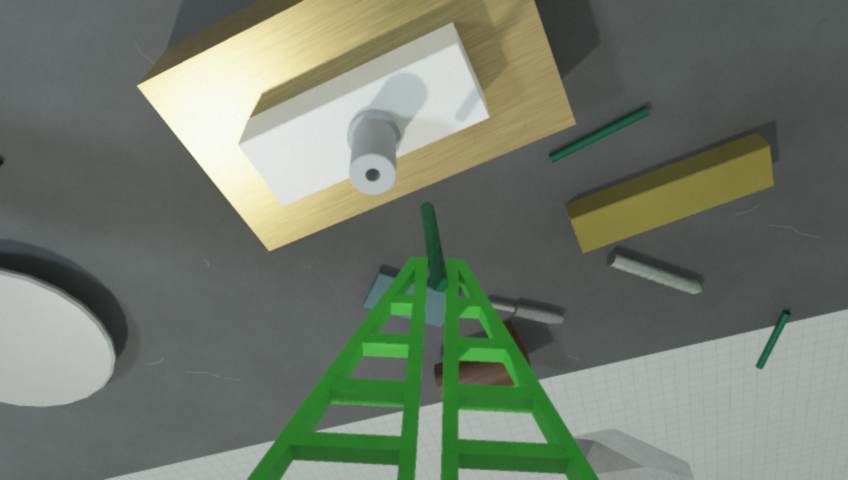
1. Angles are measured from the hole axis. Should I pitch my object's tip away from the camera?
No.

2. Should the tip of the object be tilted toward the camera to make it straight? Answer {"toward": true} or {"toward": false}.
{"toward": true}

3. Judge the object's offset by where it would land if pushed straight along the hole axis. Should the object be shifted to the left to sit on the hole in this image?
Yes

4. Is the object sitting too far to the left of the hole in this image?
No

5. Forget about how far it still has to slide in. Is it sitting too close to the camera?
No

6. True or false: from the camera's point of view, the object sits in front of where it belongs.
False
